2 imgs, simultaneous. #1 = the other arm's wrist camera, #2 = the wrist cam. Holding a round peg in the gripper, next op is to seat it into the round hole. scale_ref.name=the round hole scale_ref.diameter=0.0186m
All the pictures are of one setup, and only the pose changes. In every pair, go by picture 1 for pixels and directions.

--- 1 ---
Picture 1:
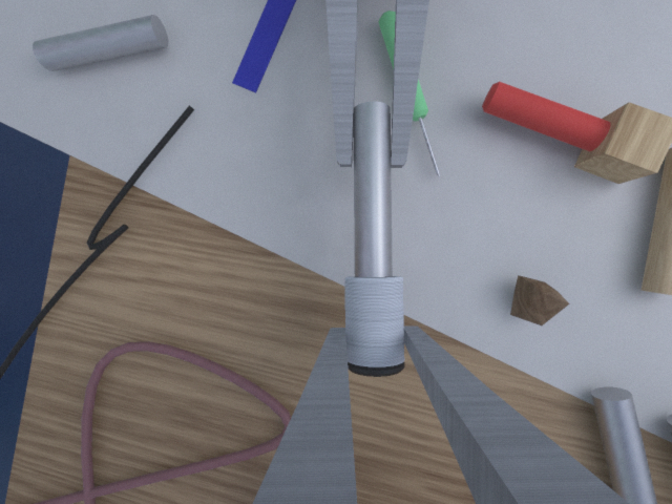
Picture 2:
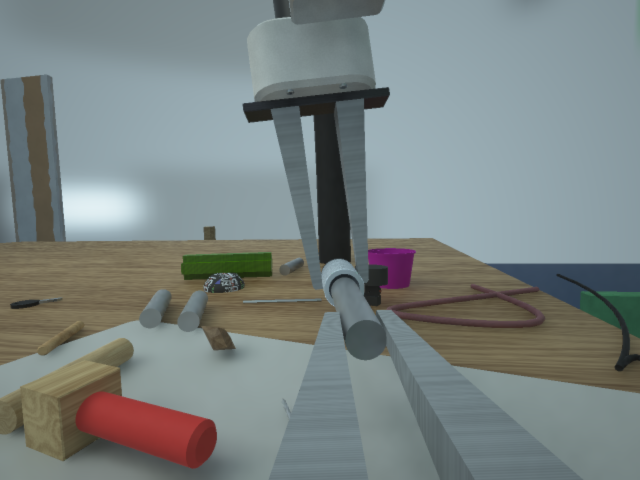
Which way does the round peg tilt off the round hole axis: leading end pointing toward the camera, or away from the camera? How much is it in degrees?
0.0 degrees
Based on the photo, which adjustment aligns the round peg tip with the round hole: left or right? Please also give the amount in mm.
0.0 mm
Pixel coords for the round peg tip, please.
(373, 276)

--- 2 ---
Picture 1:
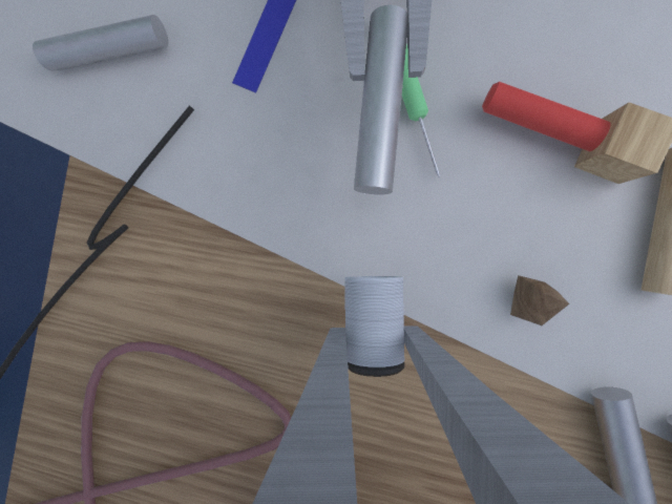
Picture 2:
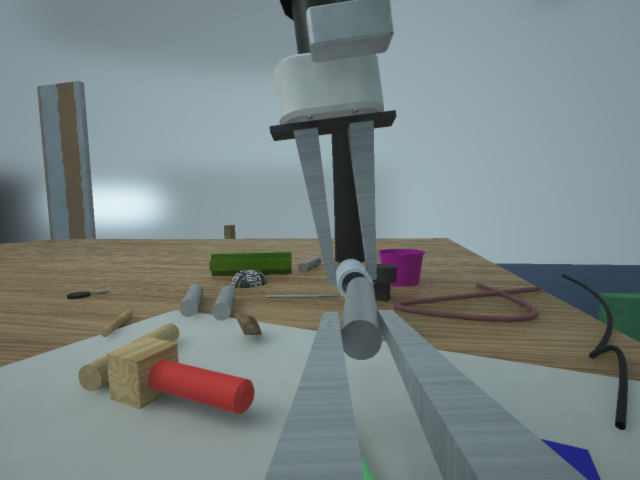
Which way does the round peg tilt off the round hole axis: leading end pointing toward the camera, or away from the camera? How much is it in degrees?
Away, 0.3 degrees
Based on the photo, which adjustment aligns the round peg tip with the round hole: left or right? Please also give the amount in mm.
Left, 0.3 mm
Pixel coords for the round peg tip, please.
(373, 190)

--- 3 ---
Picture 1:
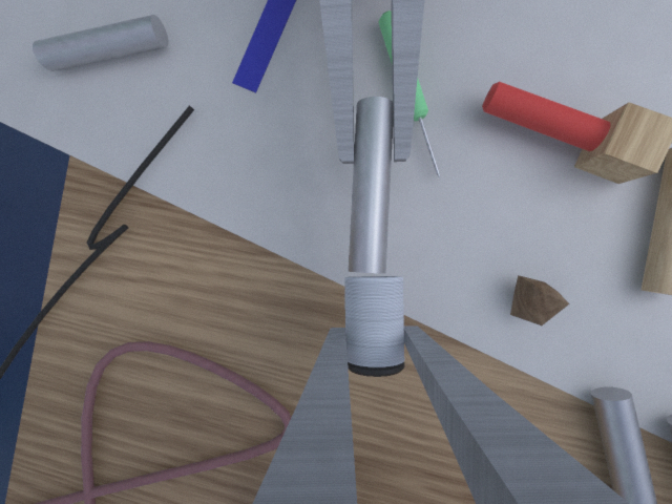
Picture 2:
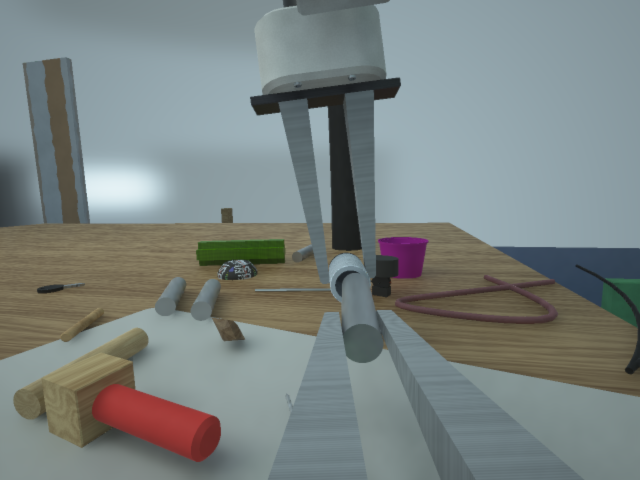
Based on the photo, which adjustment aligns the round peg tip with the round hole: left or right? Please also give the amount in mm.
Right, 2.8 mm
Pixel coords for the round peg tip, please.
(366, 272)

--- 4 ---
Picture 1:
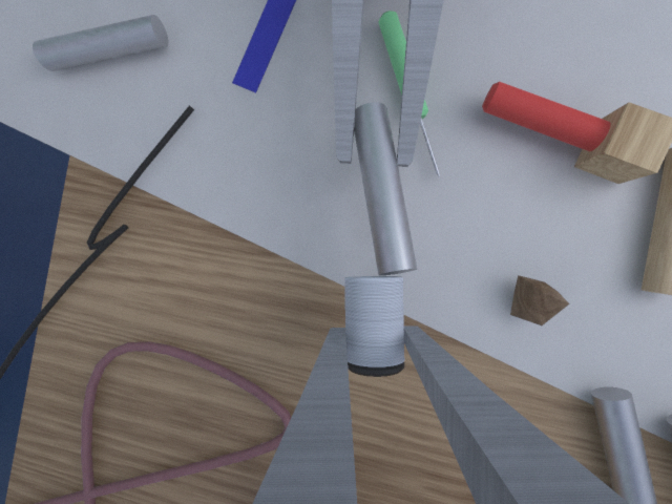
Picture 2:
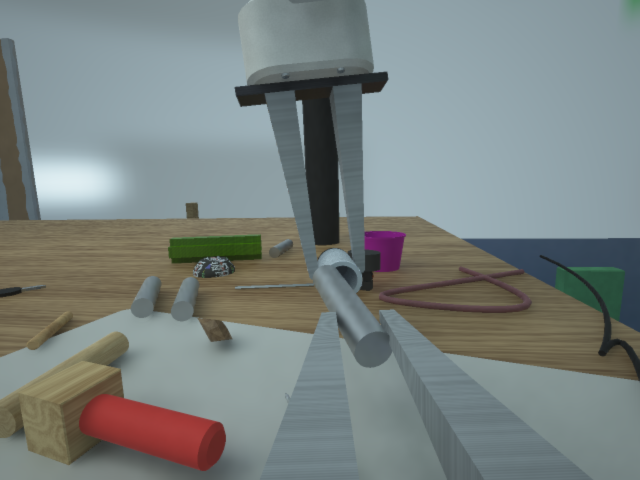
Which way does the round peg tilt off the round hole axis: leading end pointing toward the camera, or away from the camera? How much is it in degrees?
Toward, 6.1 degrees
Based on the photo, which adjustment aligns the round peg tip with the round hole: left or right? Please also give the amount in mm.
Left, 10.1 mm
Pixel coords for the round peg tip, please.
(397, 272)

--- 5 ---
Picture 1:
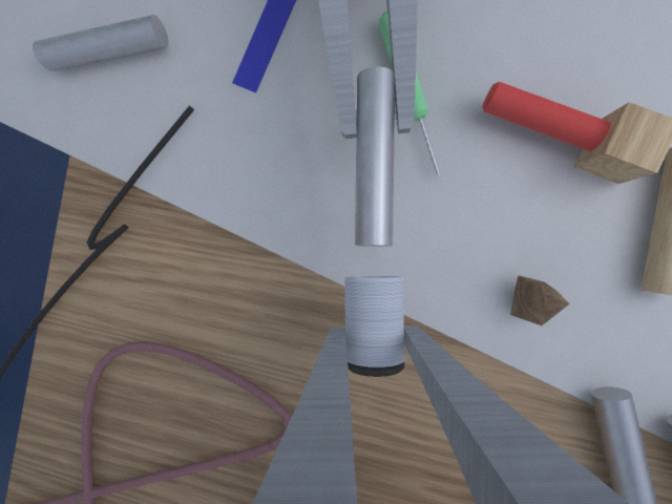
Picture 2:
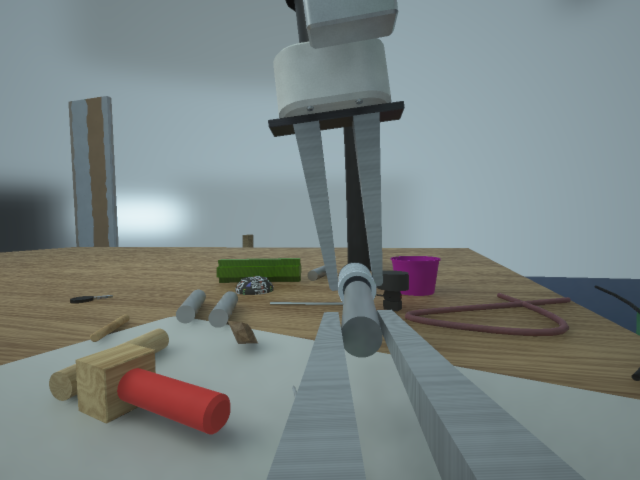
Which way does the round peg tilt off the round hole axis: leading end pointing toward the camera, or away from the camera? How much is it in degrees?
Away, 1.2 degrees
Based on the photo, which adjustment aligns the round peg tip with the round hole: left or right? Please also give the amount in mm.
Left, 0.2 mm
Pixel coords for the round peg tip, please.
(373, 245)
